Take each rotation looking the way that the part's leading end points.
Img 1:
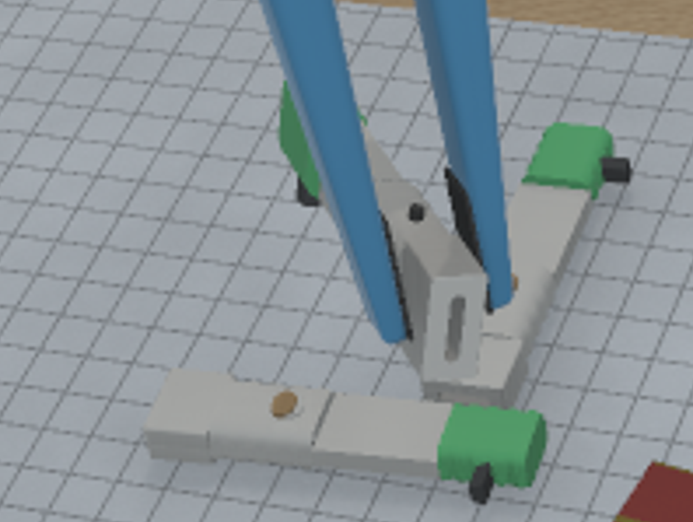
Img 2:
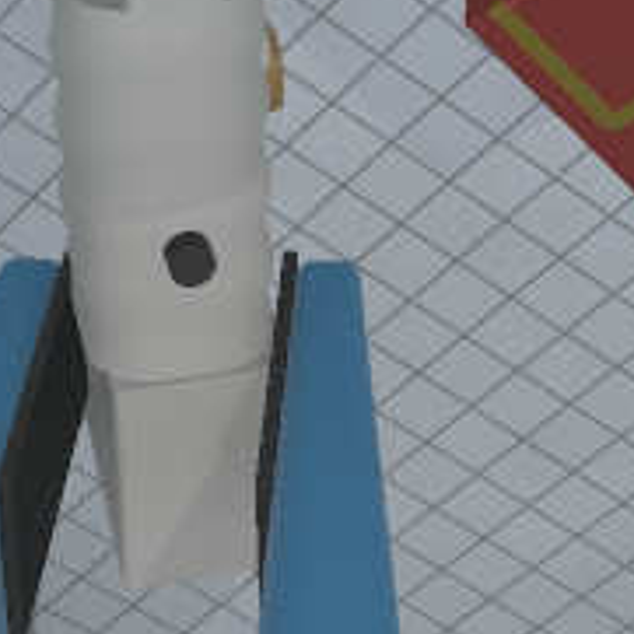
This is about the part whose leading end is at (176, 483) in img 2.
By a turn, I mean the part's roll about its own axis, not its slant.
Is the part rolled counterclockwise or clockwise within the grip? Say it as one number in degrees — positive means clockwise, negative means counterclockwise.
-17

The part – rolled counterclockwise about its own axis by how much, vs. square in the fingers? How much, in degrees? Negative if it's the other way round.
17
